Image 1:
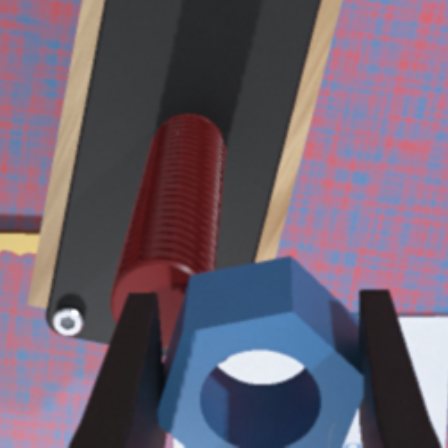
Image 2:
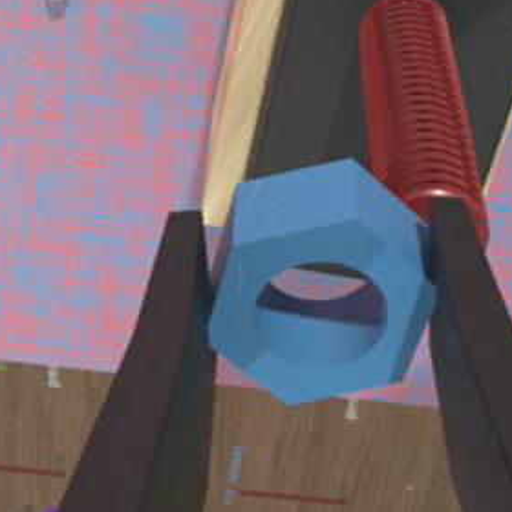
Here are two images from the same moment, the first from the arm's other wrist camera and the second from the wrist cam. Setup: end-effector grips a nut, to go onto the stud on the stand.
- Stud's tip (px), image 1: (160, 306)
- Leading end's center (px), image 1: (261, 338)
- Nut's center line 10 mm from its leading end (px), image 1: (260, 383)
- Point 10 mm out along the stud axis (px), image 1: (153, 346)
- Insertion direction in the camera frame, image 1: [0.02, -0.28, 0.96]
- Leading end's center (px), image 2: (318, 250)
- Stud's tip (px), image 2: (432, 238)
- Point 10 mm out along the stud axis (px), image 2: (439, 286)
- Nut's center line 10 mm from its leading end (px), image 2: (320, 298)
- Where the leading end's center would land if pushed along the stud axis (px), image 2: (318, 227)
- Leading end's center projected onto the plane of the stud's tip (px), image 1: (261, 318)
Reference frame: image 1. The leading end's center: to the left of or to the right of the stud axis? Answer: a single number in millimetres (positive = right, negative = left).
15
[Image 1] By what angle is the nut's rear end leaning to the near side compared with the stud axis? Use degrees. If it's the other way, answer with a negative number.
-2
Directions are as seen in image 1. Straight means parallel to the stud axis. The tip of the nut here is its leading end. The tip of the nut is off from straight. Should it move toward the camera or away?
away
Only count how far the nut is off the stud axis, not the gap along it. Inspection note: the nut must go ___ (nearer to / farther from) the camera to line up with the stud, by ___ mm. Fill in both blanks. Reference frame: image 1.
Nearer to, 1 mm
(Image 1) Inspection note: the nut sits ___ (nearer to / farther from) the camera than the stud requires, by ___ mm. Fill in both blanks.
Farther from, 1 mm
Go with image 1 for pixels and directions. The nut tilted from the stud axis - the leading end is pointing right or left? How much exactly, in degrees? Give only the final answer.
Right, 1°
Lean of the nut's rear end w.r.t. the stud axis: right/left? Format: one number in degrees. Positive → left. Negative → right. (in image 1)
1
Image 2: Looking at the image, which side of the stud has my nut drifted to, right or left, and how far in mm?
Left, 15 mm
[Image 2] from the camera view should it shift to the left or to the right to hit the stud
to the right
